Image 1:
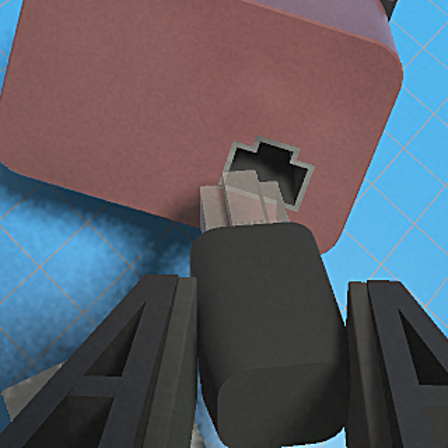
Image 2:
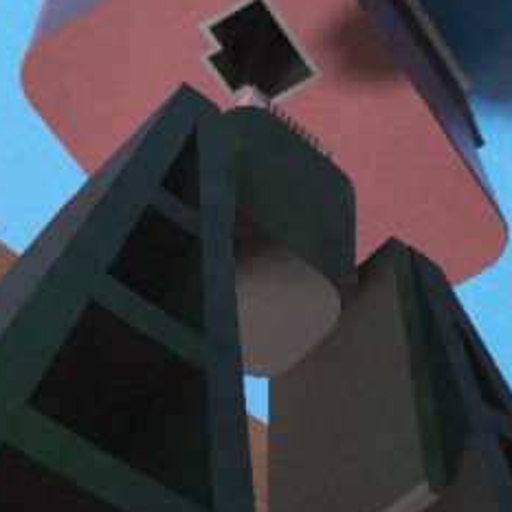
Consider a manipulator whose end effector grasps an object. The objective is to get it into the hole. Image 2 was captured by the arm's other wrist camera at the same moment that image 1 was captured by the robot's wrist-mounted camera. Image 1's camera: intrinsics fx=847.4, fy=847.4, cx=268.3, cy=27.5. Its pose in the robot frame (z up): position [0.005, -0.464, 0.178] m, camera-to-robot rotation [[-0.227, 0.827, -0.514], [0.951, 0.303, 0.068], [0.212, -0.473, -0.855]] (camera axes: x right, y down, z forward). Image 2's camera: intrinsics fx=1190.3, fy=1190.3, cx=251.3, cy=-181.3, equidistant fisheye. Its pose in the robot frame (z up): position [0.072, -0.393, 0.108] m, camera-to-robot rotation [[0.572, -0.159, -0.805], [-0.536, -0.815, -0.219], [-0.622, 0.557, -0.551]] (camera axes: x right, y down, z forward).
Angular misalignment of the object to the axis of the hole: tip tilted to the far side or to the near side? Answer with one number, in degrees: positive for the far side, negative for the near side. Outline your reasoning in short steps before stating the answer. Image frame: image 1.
If it were straight, the object would be seen about 31° from end-on
It's seen about 34° from end-on
Its tail end leans 34 - 31 = 3° to the far side, so its tip points to the near side
Answer: -3
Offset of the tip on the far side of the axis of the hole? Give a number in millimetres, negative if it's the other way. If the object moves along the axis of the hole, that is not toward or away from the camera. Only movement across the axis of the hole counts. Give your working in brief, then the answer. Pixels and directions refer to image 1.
Image 1: tip at [238, 201], hole at [265, 176]
Image 2: tip at [273, 138], hole at [261, 51]
Let g be the gap along the axis, d the offset away from image 1's camera, and s the offset to the right in image 1
s ≈ -3.9 mm
In image 1 it looks 4.0 mm out along the axis: 0.48 g + 0.88 d + 0.02 s = 4.0
In image 2 it looks 9.9 mm out along the axis: 0.43 g - 0.58 d - 0.69 s = 9.9
Solving: g = 13.3 mm, d = -2.6 mm
Answer: -2.6
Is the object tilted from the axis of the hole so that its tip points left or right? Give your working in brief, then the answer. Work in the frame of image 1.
Tip at [238, 201]
30 mm back along its center line: [270, 344]
If it were straight, that would be at [220, 333]
The difference has a component of 50.3 px right
At about 8.51 px/mm, that's 50.3 / 8.51 = 5.9 mm
Its tail end leans asin(5.9 / 30) = 11° that way, so its tip points left
Answer: Left
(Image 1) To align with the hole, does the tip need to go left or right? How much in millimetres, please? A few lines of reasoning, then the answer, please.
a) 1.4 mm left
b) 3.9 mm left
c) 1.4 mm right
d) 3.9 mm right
Tip at [238, 201], hole at [265, 176]
Gap along the axis ≈ 13.3 mm
Pushed straight in, it lands at [243, 159]
Its miss has a component of 23.7 px left
Scale that way ≈ 6.03 px/mm
Offset = 23.7 / 6.03 = 3.9 mm
Answer: d
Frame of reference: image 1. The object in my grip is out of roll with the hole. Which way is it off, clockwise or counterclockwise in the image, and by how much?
Counterclockwise, by 17°.
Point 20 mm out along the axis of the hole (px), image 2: [268, 131]
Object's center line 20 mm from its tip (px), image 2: [260, 206]
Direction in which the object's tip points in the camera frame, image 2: [0.08, -0.07, 0.99]
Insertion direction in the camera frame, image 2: [-0.03, -0.24, 0.97]
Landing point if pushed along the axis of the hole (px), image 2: [268, 85]
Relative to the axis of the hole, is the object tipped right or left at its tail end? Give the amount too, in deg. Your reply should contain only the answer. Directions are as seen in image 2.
Left, 5°
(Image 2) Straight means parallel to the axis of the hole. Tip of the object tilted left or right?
Right
